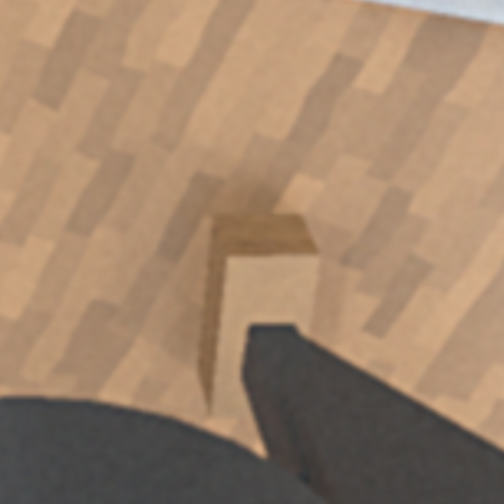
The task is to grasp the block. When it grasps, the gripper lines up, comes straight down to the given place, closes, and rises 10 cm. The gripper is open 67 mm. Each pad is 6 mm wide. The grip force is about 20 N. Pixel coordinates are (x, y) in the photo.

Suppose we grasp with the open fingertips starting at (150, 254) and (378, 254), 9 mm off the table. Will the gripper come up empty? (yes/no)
no
